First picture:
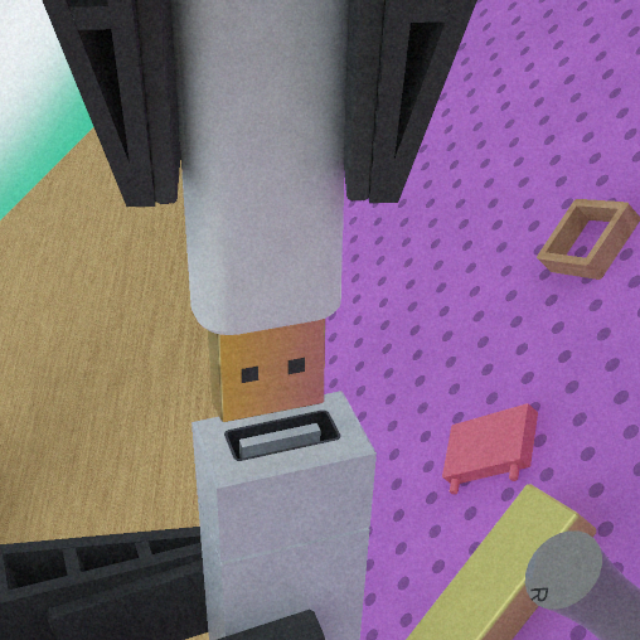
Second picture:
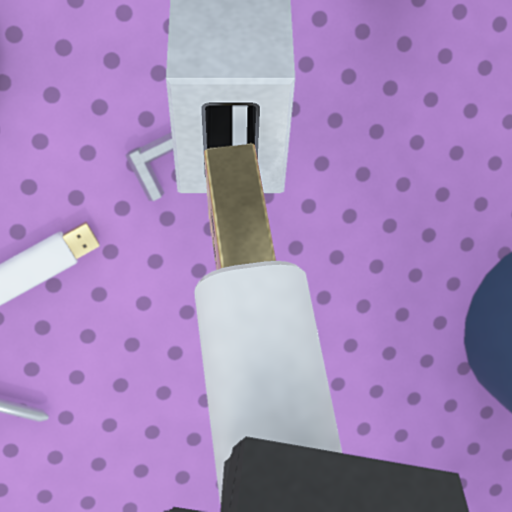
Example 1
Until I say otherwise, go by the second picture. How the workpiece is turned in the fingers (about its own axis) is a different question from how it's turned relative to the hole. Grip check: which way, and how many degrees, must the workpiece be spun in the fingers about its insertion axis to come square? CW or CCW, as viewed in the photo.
CW 17°
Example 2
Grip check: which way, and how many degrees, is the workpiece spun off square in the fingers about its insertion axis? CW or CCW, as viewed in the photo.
CCW 17°
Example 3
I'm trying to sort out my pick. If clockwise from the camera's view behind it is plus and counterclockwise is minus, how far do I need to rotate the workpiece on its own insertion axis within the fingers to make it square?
17°
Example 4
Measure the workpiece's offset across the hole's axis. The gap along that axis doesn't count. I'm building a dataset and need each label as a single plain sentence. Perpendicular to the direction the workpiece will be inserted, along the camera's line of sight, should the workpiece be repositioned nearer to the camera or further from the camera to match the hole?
It should be repositioned further from the camera.
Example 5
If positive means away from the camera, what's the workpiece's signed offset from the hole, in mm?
-1.7 mm
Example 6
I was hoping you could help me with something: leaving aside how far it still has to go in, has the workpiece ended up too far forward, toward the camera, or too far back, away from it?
forward
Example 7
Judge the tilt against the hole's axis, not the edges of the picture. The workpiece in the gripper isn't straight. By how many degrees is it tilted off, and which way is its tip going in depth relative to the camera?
2°, tip toward the camera
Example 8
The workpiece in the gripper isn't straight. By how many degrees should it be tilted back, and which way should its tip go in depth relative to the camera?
2°, tip away from the camera
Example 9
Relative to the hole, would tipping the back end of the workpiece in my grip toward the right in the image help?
No
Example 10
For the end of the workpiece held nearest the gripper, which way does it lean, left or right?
right
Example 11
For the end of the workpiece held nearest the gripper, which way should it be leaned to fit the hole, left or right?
left
